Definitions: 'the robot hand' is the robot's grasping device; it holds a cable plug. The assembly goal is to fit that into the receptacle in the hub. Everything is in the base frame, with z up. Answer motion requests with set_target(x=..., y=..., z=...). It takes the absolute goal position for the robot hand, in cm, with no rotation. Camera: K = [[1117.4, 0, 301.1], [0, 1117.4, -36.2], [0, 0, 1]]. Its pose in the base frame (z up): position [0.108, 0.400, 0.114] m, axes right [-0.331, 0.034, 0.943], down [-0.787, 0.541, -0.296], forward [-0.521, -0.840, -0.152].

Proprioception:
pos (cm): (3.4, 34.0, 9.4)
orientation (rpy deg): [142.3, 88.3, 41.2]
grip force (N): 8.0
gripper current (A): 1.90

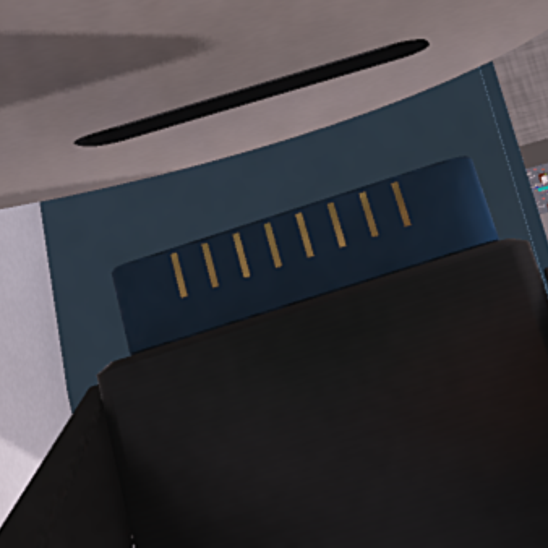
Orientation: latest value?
[142.3, 88.3, 41.2]
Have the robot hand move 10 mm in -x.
set_target(x=2.4, y=34.0, z=9.4)
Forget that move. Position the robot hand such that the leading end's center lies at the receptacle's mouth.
set_target(x=4.1, y=33.2, z=9.3)
